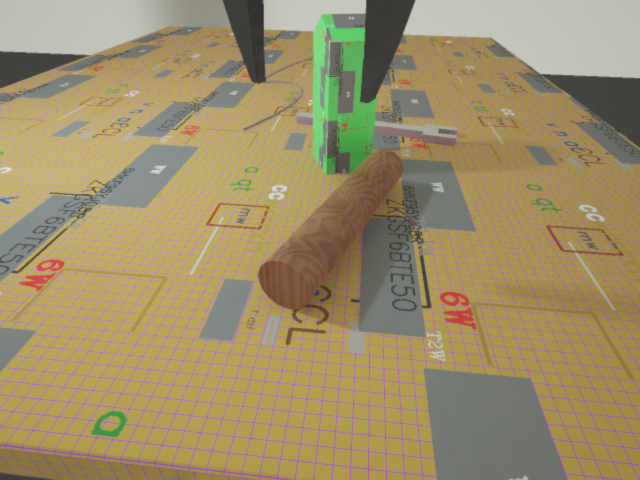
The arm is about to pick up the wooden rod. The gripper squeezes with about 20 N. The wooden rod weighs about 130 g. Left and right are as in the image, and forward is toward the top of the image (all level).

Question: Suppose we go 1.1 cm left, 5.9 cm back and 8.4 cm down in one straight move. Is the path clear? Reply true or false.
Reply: true
